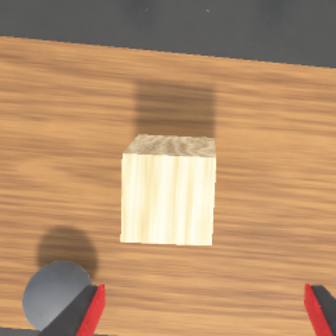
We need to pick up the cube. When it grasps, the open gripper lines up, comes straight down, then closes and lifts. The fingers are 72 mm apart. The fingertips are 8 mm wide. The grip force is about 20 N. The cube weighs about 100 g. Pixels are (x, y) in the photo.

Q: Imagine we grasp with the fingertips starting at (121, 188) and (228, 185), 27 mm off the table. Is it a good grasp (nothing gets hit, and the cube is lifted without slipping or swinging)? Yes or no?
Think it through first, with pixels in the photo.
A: Way in: clear.
The fingers overlap it by 29 mm from their tips.
Width at the pads: 55 mm
Once gripped, the pads press on it head-on.
Weight: about 100 g
Center of mass: (172, 185), 2 mm horizontally from the middle of where it's gripped
The pads can hold that.
Answer: Yes
